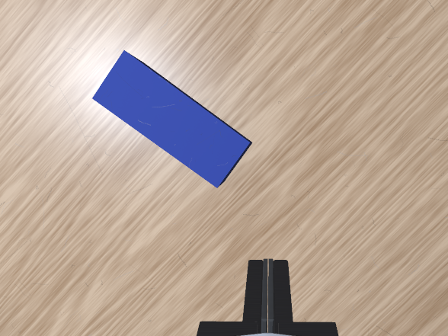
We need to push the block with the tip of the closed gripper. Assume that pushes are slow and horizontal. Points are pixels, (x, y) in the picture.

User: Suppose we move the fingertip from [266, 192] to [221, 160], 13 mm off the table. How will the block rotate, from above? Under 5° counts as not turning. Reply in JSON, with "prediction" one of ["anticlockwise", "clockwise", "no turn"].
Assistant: {"prediction": "no turn"}
